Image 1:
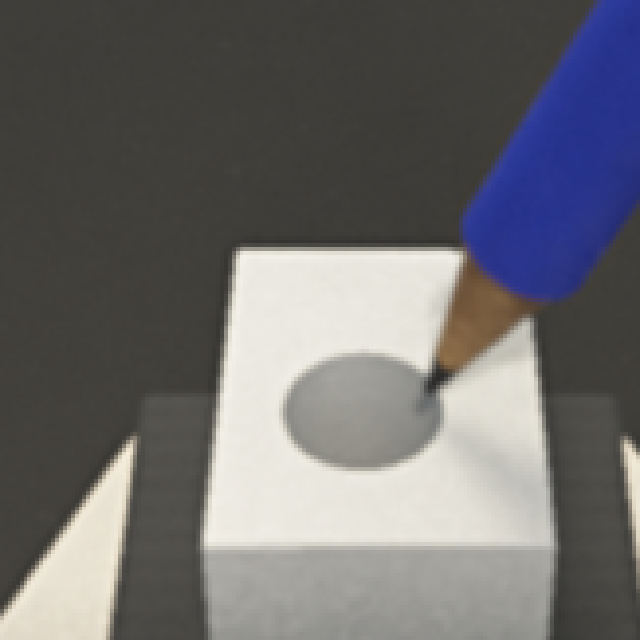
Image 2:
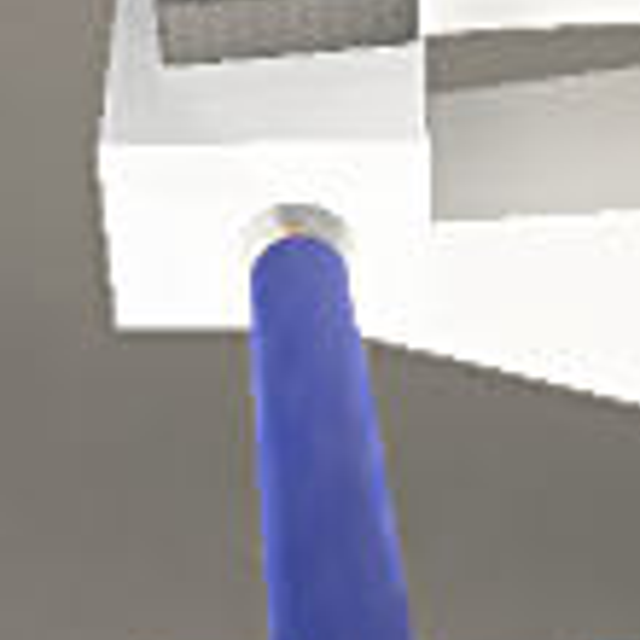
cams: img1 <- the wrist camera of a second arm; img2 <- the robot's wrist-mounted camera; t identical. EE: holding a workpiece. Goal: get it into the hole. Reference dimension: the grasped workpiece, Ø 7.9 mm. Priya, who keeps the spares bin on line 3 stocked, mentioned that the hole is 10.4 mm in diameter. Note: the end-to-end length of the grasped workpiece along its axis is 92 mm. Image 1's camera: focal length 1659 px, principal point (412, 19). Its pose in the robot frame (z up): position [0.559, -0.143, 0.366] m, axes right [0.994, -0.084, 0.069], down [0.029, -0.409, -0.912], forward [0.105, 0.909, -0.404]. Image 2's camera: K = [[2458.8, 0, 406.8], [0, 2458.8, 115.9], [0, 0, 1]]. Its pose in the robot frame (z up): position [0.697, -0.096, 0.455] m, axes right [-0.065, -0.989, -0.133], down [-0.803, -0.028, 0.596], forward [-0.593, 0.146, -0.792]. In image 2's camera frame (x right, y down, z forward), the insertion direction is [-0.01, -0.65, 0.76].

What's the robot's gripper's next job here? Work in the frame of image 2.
Tilt the workpiece's tail end 2.9 deg left and 23.0 deg away from the camera, pivoting on its leading end. Shift the workpiece 4.2 mm away from the camera. Then push it straight in.
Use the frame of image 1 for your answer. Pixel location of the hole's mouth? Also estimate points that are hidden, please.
(362, 409)
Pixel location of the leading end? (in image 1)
(429, 390)
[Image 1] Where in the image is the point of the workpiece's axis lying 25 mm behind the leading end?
(614, 112)
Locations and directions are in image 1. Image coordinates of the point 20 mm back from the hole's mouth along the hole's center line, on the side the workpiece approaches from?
(362, 158)
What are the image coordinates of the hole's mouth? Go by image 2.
(297, 248)
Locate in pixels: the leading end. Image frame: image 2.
(292, 222)
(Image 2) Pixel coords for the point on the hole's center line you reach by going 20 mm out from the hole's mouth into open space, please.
(292, 427)
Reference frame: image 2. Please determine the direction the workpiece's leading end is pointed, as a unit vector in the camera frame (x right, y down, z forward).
[-0.08, -0.30, 0.95]
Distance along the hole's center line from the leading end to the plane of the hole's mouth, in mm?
1.5 mm
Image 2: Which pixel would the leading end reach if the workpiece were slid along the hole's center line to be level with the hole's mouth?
(292, 210)
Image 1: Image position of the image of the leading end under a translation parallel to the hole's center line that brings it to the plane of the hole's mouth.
(428, 406)
